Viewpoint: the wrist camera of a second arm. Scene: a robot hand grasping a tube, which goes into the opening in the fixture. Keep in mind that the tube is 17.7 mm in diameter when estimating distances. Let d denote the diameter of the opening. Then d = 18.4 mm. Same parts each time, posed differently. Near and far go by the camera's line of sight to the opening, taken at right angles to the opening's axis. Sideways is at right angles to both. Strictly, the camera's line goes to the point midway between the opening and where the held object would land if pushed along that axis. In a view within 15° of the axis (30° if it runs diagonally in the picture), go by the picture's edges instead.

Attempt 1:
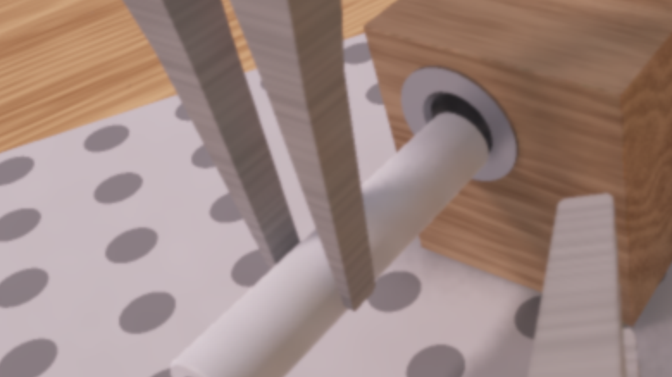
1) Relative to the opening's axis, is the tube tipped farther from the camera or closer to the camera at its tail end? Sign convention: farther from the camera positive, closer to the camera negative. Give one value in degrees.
-1.2
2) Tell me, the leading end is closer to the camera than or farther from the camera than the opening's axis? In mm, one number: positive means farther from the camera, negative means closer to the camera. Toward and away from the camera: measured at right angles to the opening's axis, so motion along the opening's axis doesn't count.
3.5
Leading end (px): (459, 141)
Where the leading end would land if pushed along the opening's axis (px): (460, 140)

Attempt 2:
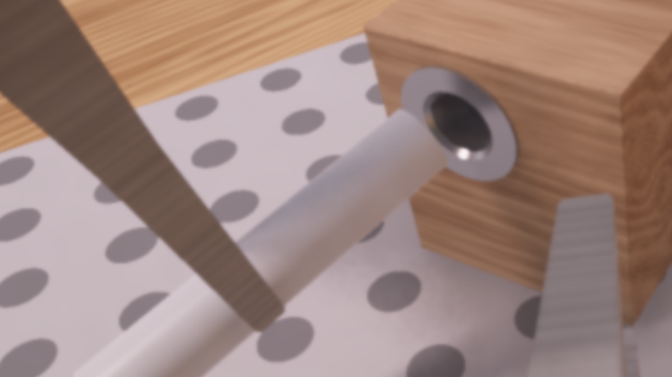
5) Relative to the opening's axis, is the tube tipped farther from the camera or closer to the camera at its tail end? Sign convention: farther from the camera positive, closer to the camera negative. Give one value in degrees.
19.5
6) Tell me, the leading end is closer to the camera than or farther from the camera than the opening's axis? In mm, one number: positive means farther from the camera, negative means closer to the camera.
-4.5
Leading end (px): (422, 138)
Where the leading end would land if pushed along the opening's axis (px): (453, 107)

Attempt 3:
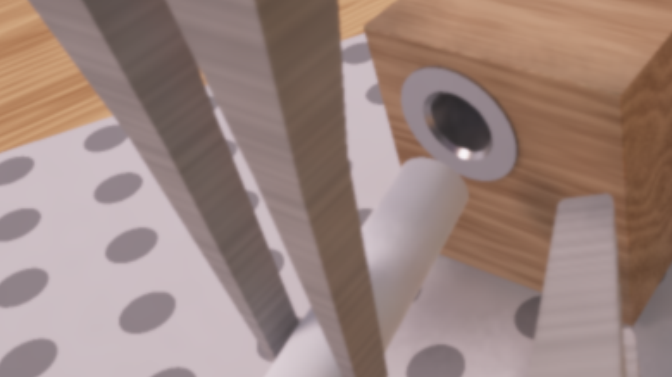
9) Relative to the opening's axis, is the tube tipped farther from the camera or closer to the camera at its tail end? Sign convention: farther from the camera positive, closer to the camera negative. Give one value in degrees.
-7.9
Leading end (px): (433, 186)
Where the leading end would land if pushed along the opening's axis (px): (480, 137)

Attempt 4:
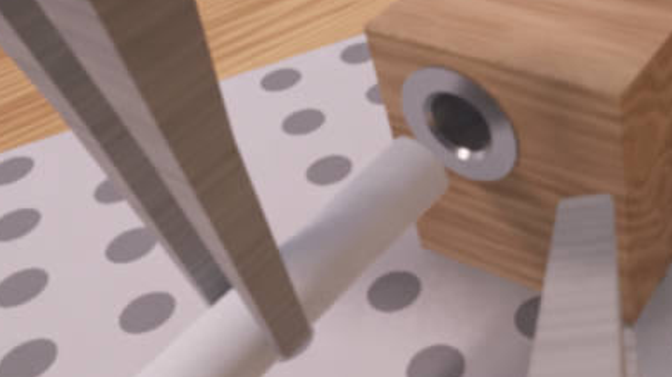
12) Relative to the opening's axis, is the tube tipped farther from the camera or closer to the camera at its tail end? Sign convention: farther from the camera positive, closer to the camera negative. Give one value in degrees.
6.5
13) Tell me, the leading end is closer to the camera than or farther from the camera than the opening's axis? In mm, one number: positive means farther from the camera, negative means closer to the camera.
2.9
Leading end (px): (420, 165)
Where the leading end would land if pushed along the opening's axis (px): (453, 131)

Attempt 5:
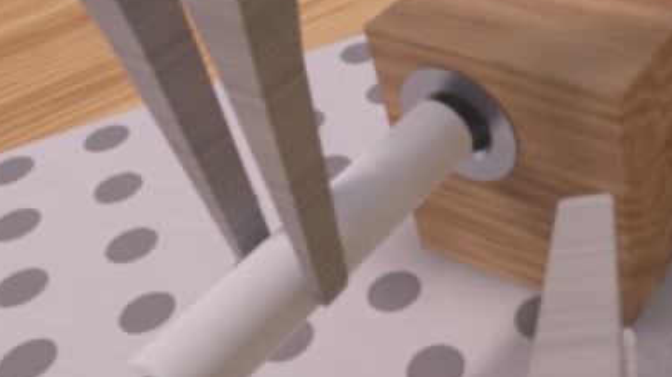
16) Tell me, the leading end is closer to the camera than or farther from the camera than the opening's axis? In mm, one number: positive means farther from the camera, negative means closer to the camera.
-2.6
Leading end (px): (442, 130)
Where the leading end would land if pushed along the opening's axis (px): (456, 116)

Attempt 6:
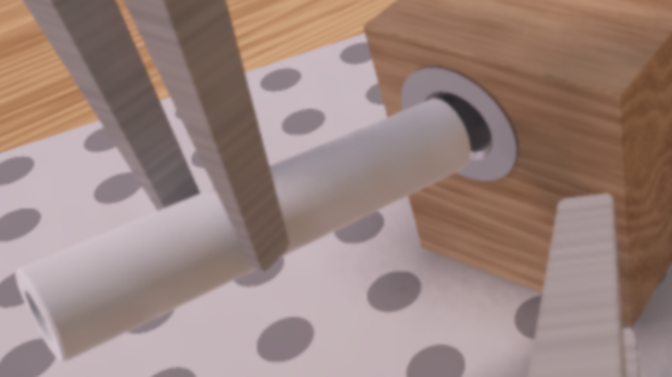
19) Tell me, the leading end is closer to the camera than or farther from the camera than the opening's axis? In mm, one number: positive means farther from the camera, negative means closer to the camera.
-15.8
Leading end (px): (445, 135)
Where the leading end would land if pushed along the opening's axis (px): (483, 97)

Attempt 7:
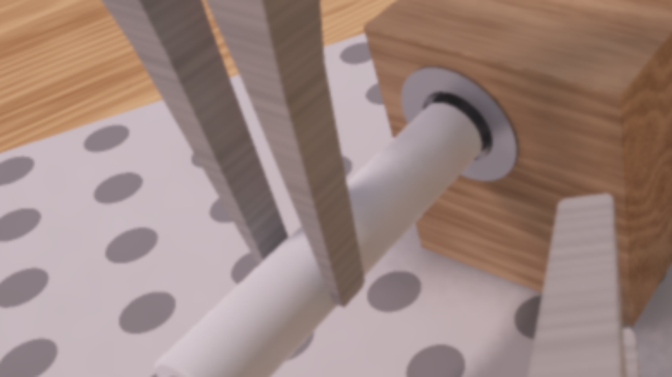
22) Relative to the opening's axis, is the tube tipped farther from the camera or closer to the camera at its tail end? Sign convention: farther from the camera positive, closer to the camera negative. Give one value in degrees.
0.0
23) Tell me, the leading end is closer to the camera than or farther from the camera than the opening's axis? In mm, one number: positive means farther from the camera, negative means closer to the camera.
0.0
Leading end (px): (452, 131)
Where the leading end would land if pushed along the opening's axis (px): (457, 126)

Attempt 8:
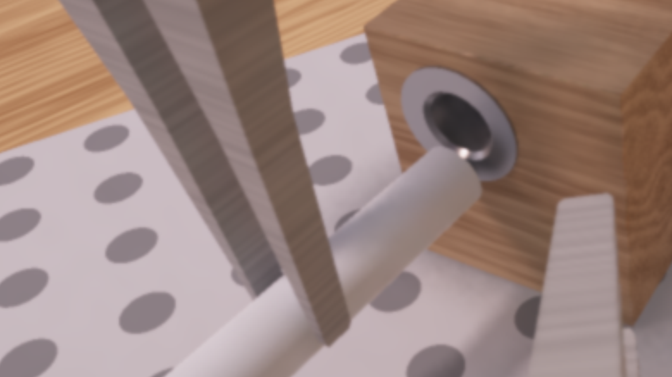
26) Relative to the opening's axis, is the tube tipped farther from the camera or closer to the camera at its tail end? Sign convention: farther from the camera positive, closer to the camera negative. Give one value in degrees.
3.2
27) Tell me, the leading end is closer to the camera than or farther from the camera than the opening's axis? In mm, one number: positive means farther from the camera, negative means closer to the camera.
8.4
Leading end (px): (454, 174)
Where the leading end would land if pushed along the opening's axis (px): (466, 161)
